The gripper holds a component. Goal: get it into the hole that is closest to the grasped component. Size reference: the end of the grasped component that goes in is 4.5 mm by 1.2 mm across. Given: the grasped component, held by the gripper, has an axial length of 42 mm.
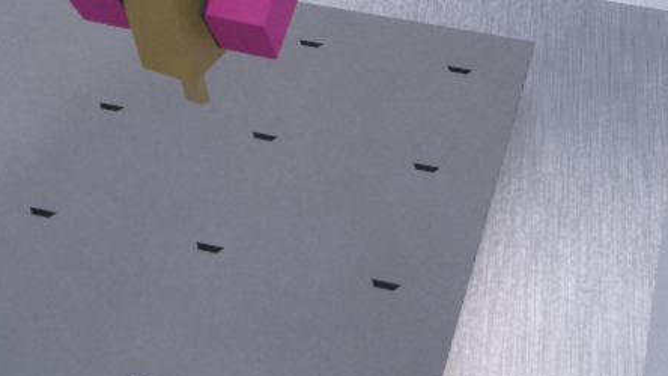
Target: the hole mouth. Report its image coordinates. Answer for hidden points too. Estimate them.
(208, 248)
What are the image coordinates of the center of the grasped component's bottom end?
(196, 100)
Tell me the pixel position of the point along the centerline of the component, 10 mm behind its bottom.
(182, 45)
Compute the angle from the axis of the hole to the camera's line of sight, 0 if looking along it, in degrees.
45.1
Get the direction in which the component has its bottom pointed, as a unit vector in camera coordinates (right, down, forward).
[0.10, 0.59, 0.80]
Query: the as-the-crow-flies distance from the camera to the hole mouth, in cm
18.9 cm
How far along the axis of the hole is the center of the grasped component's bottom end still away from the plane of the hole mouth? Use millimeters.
30.2 mm
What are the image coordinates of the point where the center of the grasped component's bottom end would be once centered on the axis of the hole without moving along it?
(191, 108)
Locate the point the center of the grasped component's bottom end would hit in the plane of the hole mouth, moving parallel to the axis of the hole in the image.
(213, 240)
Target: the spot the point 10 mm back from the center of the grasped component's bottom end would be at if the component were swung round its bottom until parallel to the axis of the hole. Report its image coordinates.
(189, 44)
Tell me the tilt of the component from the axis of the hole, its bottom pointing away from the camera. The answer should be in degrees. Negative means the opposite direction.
0.0
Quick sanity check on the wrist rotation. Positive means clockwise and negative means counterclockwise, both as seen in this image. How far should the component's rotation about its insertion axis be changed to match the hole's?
-15.0°
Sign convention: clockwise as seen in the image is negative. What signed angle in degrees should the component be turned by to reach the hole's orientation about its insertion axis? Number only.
15.0
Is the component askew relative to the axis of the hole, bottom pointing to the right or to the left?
right
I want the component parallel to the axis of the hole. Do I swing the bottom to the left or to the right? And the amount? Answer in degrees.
6.3° left
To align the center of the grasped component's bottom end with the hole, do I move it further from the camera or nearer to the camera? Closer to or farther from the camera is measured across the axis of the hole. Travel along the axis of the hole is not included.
nearer
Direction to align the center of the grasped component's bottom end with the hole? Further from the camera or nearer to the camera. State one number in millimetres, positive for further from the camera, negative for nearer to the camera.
-1.8
